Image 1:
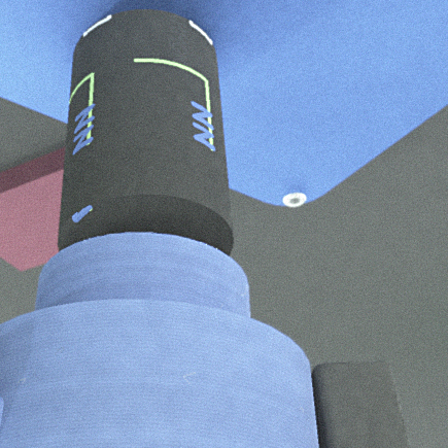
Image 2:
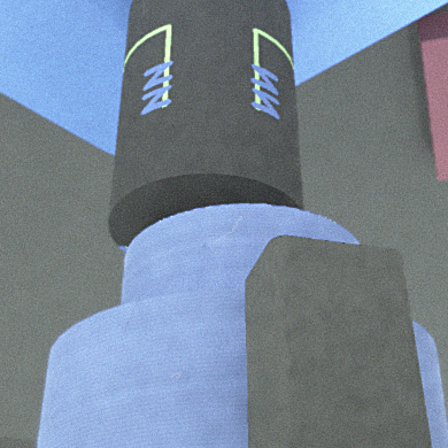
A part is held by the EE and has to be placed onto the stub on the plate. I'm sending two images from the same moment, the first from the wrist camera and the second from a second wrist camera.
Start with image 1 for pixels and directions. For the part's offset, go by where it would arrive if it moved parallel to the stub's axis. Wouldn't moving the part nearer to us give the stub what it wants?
Yes
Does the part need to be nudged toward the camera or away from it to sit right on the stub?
Toward it
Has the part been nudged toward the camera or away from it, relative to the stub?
Away from it
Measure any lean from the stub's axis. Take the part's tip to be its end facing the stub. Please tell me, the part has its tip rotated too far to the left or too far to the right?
Too far to the right.
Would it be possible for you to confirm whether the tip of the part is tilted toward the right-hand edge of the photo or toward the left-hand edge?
It is tilted toward the right-hand edge.
